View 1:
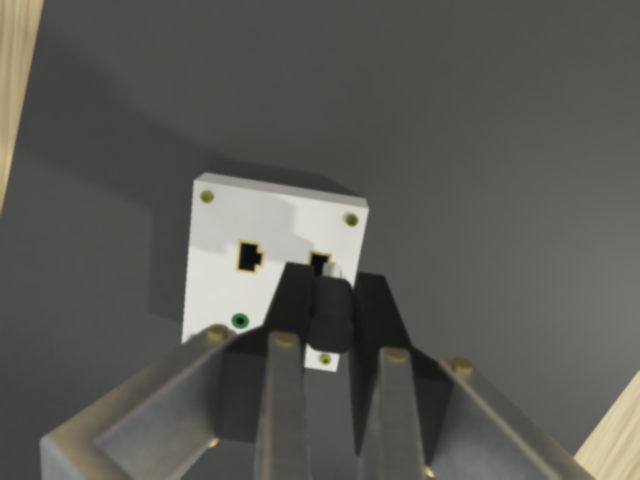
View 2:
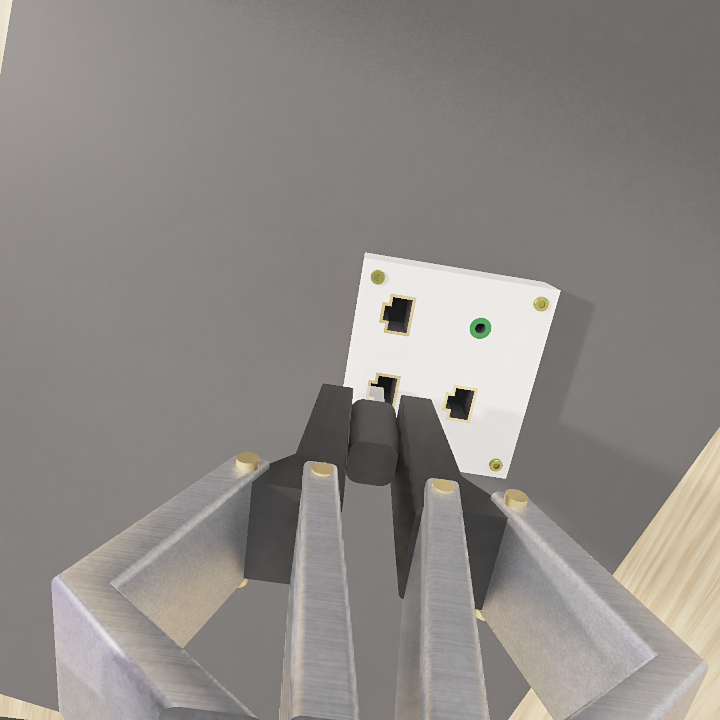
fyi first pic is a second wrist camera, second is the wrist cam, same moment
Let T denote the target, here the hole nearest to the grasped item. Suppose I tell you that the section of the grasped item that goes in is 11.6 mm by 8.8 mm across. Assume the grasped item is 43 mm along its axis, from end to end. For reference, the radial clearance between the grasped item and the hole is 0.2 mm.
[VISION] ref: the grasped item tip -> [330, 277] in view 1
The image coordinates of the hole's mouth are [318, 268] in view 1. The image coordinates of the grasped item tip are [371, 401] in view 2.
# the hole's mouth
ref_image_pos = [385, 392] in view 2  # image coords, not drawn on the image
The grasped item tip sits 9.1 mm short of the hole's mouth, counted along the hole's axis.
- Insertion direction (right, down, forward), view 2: [0.02, -0.32, 0.95]
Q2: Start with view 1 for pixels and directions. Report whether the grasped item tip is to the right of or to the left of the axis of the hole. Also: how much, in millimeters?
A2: 5 mm right
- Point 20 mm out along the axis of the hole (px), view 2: [386, 415]
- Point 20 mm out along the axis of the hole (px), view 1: [316, 288]
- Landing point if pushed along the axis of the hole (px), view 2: [371, 391]
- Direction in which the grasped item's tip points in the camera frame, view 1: [0.02, -0.32, 0.95]
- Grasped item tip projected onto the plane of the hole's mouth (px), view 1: [330, 268]
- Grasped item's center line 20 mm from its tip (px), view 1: [330, 300]
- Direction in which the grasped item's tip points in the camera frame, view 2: [0.02, -0.32, 0.95]
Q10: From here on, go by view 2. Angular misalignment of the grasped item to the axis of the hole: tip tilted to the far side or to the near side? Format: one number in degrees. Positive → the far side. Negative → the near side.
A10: 0
